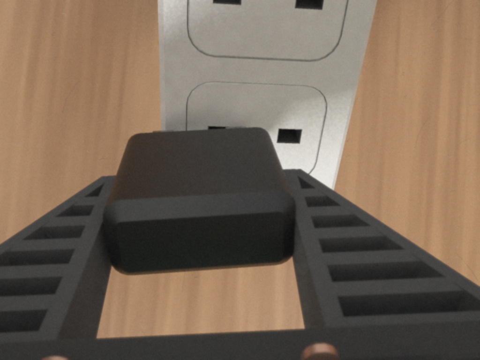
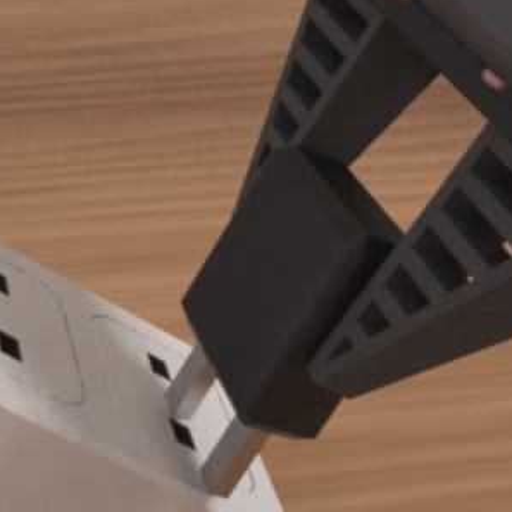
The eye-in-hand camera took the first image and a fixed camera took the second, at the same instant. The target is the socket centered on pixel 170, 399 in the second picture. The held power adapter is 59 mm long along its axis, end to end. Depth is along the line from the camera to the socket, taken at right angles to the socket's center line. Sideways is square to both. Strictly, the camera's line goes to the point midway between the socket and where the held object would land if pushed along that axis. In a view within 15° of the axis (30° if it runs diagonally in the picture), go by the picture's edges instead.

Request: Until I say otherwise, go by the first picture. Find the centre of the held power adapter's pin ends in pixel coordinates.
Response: [200, 134]
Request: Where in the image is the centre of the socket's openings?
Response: [254, 135]
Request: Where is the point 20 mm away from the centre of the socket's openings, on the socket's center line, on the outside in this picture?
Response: [261, 170]
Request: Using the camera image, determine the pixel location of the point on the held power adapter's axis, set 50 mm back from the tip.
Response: [201, 218]
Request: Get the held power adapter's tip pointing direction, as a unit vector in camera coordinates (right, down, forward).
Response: [-0.08, -0.45, 0.89]
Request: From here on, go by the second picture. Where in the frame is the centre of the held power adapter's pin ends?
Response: [193, 446]
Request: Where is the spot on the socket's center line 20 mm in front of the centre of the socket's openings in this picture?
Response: [230, 328]
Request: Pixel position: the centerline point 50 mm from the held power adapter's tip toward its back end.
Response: [328, 236]
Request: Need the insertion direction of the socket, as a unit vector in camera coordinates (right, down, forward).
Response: [-0.56, 0.77, 0.29]
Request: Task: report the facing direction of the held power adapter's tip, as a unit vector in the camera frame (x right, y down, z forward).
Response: [-0.44, 0.84, 0.32]
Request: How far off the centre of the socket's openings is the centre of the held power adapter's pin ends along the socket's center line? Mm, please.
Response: 1.9 mm
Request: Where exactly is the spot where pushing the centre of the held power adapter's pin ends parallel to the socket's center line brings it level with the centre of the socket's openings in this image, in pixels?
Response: [187, 453]
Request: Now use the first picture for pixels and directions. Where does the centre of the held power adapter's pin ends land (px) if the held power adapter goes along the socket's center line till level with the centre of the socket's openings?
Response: [200, 131]
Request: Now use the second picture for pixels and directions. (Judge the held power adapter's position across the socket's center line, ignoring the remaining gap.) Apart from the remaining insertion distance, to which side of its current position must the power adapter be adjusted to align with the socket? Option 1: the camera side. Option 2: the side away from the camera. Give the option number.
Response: 2
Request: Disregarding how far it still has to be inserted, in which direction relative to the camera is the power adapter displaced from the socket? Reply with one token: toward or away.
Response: toward
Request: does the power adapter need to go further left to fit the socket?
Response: yes
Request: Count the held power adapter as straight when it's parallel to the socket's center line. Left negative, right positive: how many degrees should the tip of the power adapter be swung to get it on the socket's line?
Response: -7°
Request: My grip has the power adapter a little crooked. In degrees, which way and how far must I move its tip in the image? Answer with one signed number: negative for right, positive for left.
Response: 7°
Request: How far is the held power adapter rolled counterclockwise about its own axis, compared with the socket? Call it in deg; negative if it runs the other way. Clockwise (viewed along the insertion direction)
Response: 5
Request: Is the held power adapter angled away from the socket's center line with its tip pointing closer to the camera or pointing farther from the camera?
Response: Farther
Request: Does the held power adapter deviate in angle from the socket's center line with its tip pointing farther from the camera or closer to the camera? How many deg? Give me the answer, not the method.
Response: Farther, 4 degrees
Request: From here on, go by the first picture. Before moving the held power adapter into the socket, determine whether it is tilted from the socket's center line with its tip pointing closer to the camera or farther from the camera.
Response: Farther
